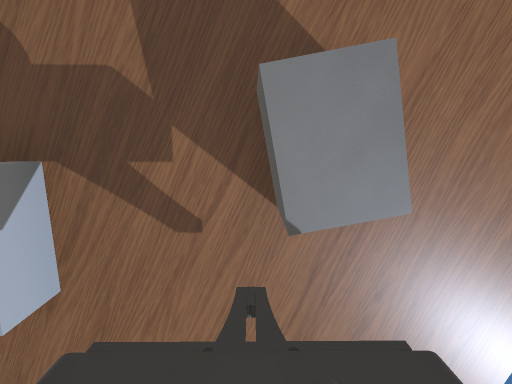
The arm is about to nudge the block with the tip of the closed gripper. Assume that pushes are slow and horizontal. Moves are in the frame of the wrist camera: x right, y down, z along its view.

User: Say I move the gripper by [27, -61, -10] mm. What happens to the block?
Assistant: It slides along with almost no turn.

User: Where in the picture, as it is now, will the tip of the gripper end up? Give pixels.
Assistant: [297, 195]

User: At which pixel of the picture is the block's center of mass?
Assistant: [322, 142]

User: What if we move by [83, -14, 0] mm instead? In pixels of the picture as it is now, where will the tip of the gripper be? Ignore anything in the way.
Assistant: [383, 270]

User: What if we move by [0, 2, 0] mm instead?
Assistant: [251, 295]
